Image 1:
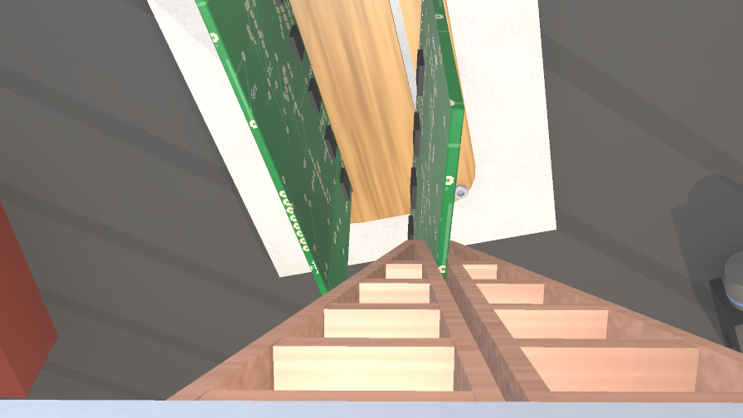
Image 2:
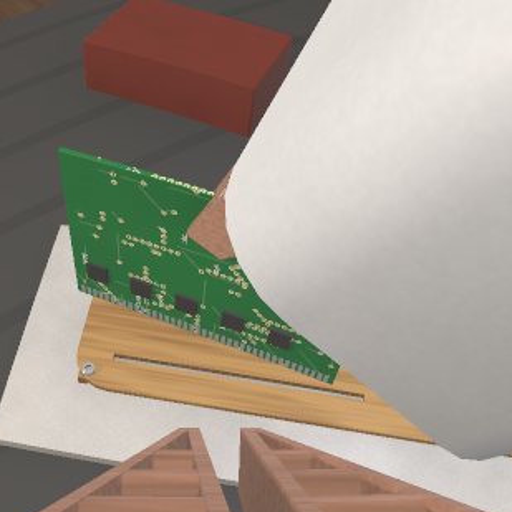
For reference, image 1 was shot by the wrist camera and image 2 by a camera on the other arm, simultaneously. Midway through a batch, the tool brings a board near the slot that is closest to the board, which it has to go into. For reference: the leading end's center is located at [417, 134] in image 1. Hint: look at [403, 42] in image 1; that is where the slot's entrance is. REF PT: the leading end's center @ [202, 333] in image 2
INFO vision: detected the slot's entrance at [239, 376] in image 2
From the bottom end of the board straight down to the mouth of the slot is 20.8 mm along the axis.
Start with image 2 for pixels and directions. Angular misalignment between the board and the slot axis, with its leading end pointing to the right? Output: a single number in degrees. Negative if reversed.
1
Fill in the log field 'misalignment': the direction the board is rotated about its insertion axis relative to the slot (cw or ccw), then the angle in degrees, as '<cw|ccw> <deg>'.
cw 14
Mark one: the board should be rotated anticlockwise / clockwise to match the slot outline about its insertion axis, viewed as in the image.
anticlockwise
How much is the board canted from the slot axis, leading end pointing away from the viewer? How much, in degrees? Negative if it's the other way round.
0
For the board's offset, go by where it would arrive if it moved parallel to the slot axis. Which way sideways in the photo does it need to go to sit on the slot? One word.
right
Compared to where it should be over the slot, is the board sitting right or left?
left
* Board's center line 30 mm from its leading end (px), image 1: [424, 219]
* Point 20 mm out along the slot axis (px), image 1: [405, 80]
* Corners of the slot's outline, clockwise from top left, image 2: [117, 354], [360, 393], [360, 400], [116, 360]
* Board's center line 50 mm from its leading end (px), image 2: [213, 217]
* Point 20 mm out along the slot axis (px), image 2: [247, 343]
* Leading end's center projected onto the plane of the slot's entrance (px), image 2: [197, 369]
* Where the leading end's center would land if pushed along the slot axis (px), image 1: [413, 91]
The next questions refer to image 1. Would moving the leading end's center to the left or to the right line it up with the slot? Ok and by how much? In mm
Left, 1.6 mm
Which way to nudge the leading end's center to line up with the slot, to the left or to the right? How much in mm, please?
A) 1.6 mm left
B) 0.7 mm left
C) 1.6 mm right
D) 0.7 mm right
A
